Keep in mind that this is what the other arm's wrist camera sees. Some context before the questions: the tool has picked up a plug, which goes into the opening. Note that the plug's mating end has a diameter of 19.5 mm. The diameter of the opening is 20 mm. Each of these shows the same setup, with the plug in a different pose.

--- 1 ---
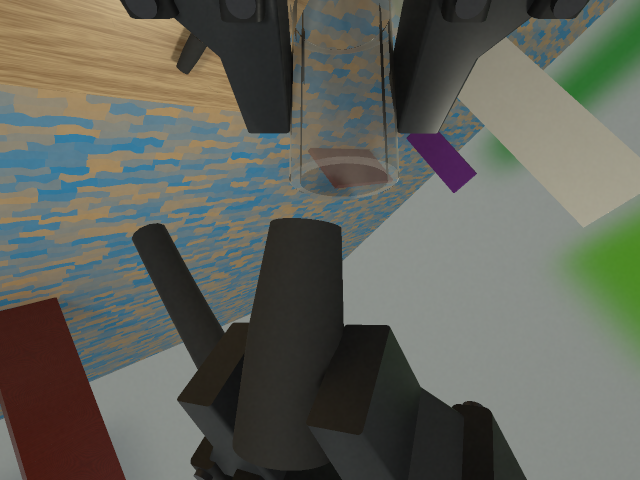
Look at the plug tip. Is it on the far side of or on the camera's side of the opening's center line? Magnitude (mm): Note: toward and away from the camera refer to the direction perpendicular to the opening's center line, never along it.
1.9 mm to the camera's side

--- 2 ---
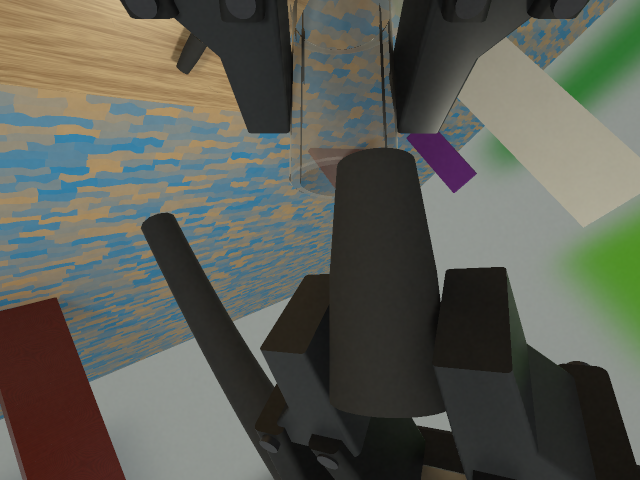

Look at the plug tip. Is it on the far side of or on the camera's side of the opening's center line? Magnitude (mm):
8.8 mm to the camera's side

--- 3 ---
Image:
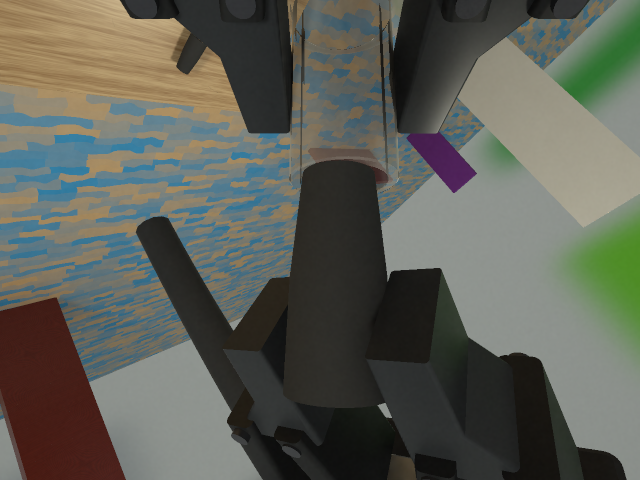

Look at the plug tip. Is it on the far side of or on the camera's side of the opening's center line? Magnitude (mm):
4.6 mm to the camera's side

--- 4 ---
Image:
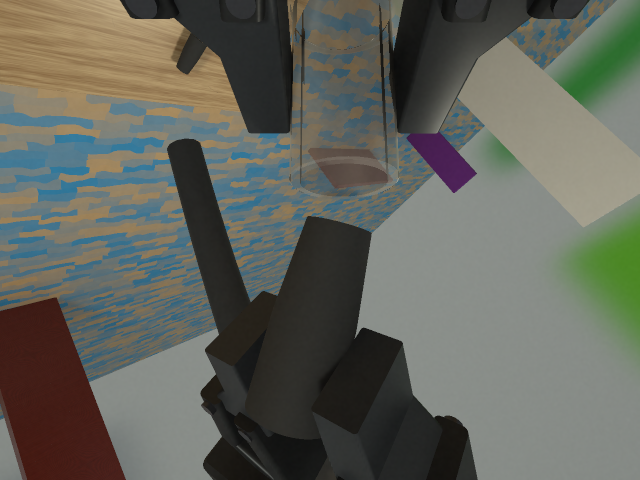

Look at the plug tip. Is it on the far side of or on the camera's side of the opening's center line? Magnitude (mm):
3.1 mm to the far side

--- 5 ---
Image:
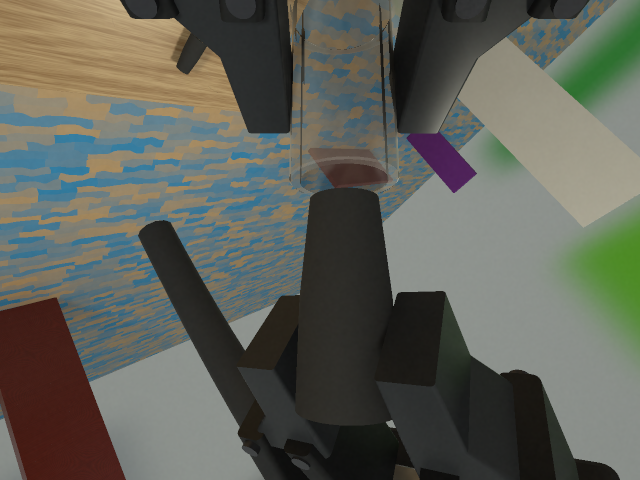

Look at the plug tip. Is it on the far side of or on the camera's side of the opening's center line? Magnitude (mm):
0.0 mm

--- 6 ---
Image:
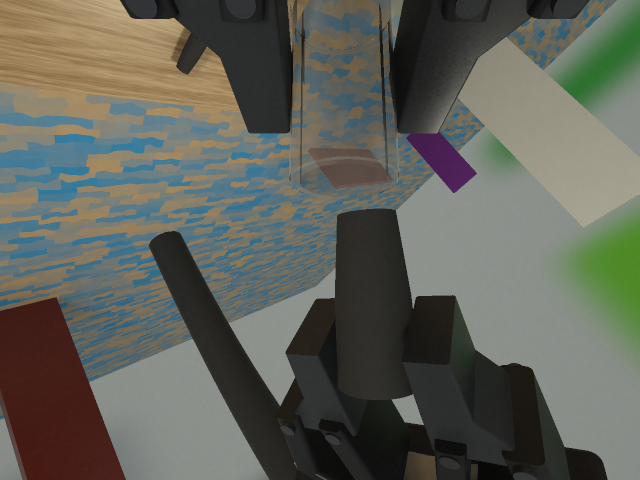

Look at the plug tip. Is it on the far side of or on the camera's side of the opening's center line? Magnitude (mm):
13.8 mm to the far side

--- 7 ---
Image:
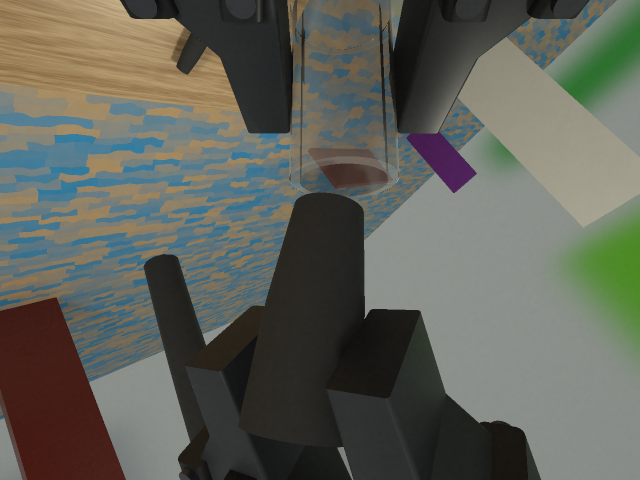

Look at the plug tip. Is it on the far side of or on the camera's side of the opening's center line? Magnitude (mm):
1.0 mm to the camera's side

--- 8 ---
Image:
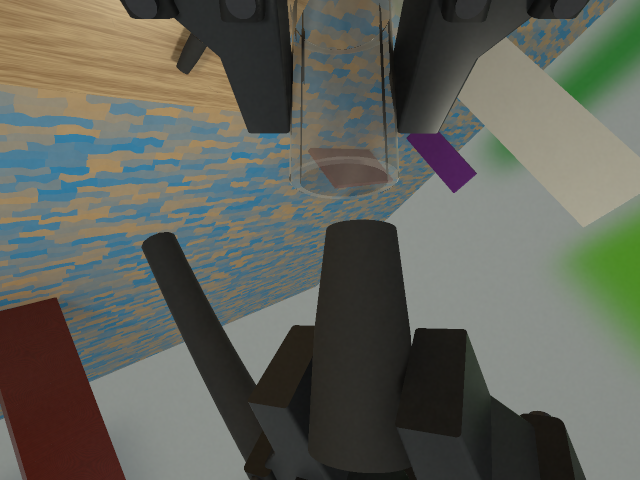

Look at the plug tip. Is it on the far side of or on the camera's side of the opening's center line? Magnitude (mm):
0.5 mm to the far side
